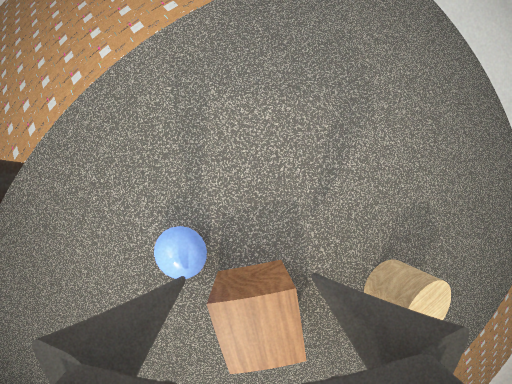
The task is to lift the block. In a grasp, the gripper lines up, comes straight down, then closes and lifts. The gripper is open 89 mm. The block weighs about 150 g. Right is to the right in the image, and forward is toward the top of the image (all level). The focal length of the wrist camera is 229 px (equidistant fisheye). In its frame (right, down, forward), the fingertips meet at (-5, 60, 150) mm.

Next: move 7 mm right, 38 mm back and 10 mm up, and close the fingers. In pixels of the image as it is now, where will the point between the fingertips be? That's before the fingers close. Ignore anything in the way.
(259, 332)

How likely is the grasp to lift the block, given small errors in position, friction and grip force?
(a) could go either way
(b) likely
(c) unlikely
b

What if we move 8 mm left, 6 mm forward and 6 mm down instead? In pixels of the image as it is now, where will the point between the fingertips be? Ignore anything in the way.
(237, 269)

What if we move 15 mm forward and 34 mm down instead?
(248, 246)

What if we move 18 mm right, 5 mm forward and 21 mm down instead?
(271, 263)

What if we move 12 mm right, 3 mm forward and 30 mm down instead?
(262, 262)

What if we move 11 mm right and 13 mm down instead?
(262, 272)
